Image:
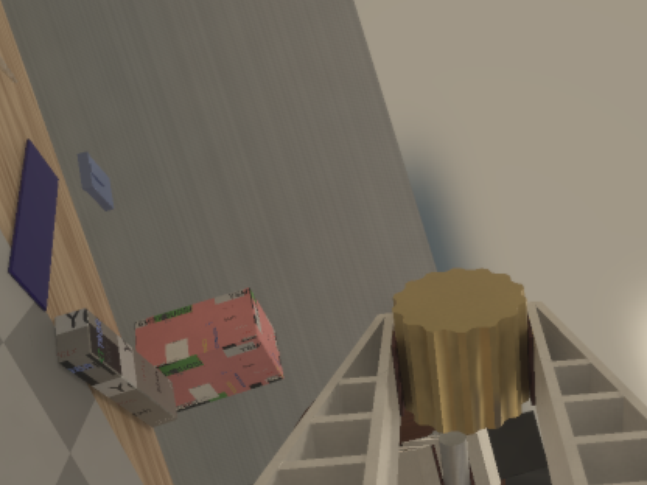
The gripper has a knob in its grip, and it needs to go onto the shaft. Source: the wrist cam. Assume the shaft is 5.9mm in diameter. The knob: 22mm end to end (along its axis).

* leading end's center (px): [466, 394]
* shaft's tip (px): [452, 436]
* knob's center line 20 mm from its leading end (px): [459, 309]
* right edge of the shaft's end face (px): [466, 435]
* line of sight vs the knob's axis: 54°
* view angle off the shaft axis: 51°
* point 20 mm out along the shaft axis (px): [445, 357]
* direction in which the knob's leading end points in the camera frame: [0.05, 0.87, 0.49]
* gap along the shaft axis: 12.0 mm
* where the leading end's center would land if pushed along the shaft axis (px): [470, 441]
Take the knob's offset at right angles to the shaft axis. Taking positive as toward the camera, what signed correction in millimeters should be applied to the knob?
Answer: -2.1 mm
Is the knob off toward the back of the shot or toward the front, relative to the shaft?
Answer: Toward the front
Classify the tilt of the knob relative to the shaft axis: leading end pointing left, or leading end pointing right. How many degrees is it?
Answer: 0°
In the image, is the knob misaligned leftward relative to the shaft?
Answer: No
